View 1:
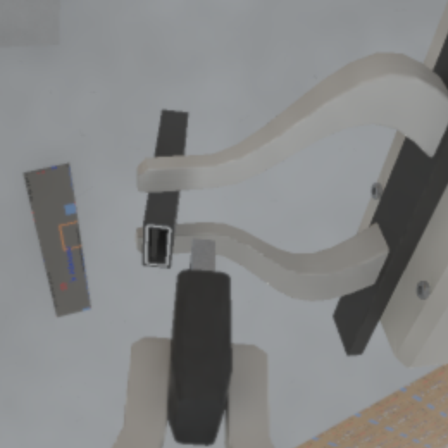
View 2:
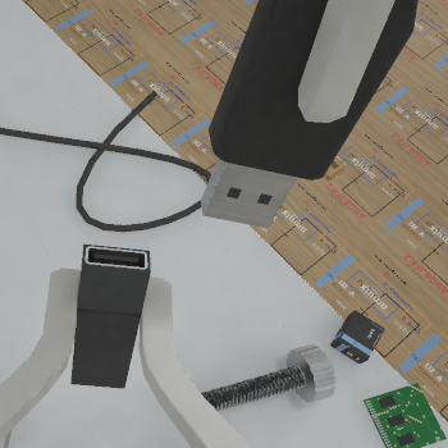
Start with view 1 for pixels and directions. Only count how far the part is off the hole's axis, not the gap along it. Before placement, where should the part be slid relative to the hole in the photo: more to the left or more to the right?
It should be slid more to the left.

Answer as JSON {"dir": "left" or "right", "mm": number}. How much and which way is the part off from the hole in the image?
{"dir": "right", "mm": 9.9}

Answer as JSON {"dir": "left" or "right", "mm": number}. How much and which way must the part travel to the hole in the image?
{"dir": "left", "mm": 9.9}

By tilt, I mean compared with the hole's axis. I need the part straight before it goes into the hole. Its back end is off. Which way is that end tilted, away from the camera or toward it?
Toward the camera.

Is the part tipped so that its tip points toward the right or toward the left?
Its tip points toward the left.

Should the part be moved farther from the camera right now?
Yes
